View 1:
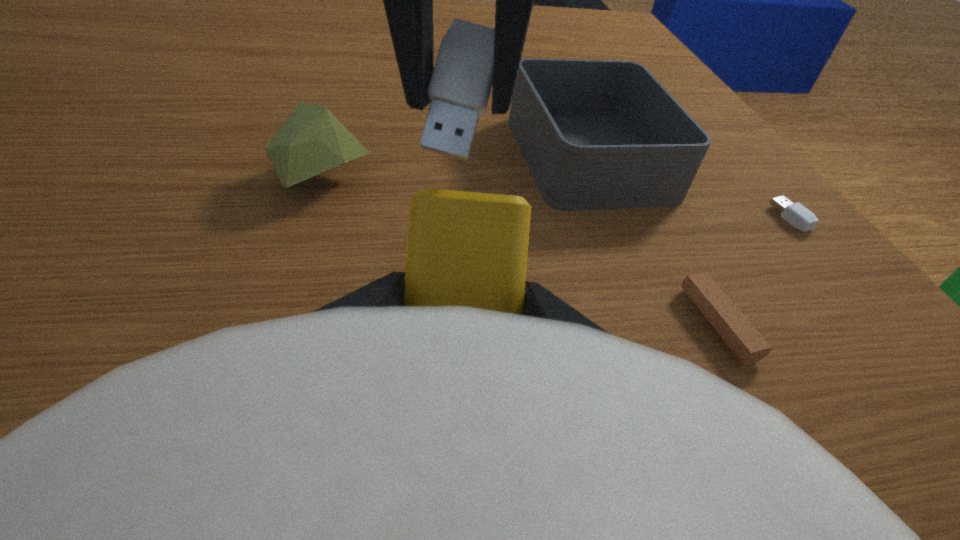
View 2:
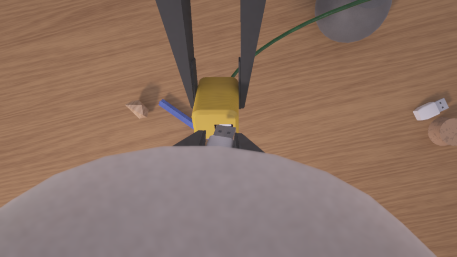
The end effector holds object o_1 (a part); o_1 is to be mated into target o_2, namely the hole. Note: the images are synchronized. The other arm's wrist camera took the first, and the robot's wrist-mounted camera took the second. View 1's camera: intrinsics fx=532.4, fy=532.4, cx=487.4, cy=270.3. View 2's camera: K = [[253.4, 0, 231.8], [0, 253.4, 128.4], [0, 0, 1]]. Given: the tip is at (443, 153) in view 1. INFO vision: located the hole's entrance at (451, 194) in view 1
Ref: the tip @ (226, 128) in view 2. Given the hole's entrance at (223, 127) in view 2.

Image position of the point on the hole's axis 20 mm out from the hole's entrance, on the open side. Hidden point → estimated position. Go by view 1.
(456, 118)

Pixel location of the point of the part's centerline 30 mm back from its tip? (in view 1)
(474, 35)

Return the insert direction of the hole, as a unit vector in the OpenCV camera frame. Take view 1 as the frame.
[-0.08, 1.00, 0.05]

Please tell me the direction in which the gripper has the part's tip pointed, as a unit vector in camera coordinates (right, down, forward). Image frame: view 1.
[-0.26, 0.96, 0.04]

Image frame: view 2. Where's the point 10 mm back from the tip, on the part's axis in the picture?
(222, 139)

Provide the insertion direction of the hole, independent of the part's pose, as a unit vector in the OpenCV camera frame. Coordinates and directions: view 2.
[0.02, -0.68, 0.73]

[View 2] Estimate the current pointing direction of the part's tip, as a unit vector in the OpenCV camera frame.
[0.20, -0.67, 0.71]

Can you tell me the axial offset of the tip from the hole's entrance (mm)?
9 mm

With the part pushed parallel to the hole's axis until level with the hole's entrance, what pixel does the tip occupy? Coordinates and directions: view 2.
(227, 118)

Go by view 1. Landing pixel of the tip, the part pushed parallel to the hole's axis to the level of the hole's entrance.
(440, 190)

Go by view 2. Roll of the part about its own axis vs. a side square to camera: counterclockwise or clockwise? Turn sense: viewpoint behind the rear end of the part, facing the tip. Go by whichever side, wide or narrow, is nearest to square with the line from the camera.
Counterclockwise

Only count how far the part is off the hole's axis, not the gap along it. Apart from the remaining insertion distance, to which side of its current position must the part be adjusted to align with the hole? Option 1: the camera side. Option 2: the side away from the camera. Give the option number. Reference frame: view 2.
2

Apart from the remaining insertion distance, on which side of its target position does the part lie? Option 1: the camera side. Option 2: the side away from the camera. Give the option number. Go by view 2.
1

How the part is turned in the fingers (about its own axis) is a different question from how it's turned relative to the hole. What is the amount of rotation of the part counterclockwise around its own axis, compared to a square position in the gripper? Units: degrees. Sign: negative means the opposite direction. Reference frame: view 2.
4

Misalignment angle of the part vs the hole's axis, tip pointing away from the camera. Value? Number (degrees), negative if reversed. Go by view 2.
-1

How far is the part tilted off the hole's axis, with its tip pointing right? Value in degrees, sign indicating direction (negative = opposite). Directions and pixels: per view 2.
11

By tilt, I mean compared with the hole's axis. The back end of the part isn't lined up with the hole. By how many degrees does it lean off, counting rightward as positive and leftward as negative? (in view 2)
-11°

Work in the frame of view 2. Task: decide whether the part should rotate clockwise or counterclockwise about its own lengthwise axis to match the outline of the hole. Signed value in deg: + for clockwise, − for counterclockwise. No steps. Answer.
-2

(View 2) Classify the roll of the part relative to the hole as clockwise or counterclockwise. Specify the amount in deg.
Clockwise, 2°
